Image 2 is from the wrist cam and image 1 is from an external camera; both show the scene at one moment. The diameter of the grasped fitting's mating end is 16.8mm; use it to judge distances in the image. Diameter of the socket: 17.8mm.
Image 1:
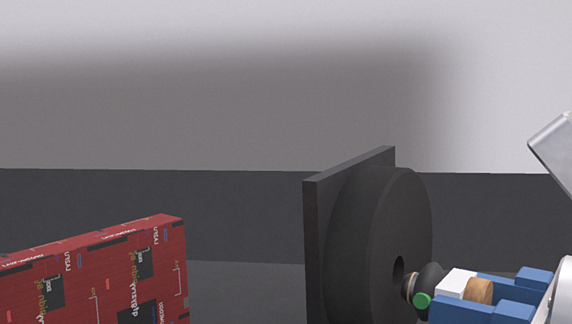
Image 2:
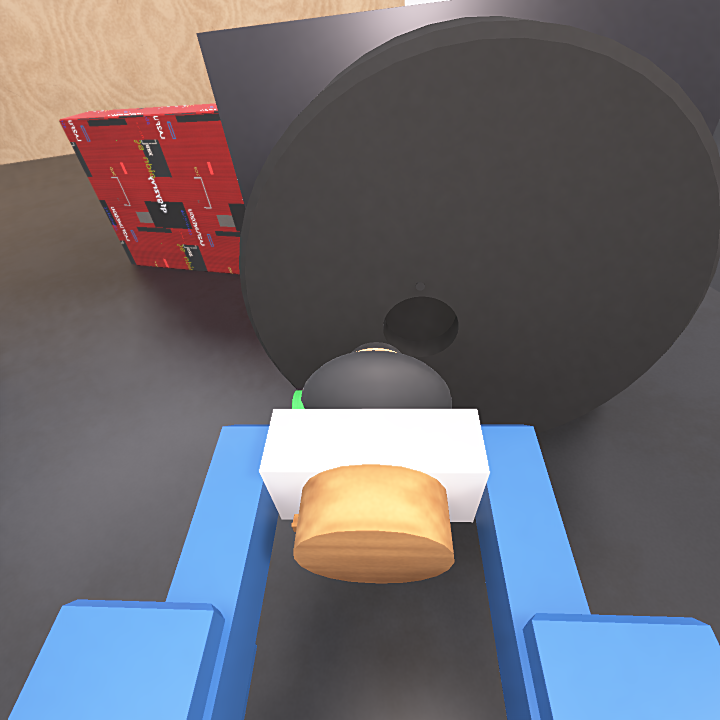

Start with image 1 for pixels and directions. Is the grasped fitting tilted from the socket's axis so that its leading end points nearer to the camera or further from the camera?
Nearer

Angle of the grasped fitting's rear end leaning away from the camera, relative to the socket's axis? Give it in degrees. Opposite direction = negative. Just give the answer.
4

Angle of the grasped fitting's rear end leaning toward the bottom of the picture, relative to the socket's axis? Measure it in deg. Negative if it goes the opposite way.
4

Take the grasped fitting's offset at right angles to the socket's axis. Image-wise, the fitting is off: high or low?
Low

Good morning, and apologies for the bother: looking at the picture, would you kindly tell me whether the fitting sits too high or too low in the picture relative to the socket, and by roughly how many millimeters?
Too low, by 7.2 mm

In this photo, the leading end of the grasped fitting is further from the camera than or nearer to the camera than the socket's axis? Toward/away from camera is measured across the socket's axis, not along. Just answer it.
Nearer

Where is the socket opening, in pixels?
(398, 271)

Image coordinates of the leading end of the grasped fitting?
(404, 286)

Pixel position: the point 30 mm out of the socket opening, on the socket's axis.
(451, 279)

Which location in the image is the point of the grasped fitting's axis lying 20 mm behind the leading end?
(441, 294)

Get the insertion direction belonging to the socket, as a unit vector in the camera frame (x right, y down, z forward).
[-0.87, -0.06, 0.48]

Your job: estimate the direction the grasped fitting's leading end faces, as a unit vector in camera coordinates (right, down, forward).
[-0.89, -0.14, 0.43]

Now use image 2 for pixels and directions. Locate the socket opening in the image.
(420, 328)

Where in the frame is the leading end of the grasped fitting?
(376, 361)

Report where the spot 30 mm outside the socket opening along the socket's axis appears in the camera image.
(424, 426)

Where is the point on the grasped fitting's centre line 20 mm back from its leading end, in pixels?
(375, 434)

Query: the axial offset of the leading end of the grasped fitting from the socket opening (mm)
7.4

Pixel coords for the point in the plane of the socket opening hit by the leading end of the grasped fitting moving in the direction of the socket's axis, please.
(378, 341)

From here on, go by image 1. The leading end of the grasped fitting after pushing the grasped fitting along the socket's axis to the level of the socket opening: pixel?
(391, 284)
